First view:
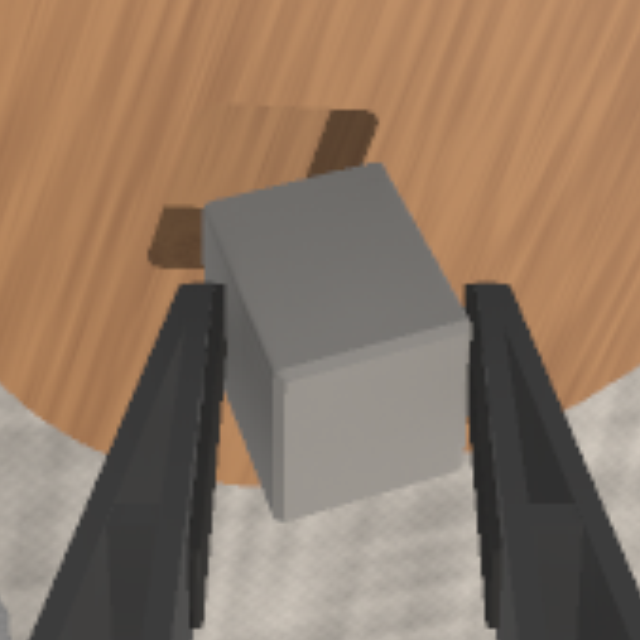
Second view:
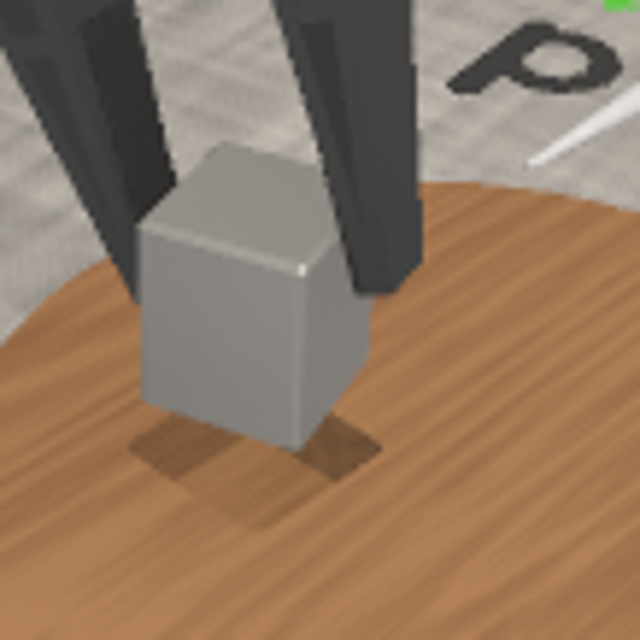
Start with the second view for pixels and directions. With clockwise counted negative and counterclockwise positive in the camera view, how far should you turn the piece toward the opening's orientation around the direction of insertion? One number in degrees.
-18°
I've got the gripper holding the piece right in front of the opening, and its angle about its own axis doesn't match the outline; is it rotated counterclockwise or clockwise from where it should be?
It's rotated 18° counterclockwise from where it should be.
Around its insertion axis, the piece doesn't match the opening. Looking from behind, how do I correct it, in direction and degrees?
Clockwise by 18°
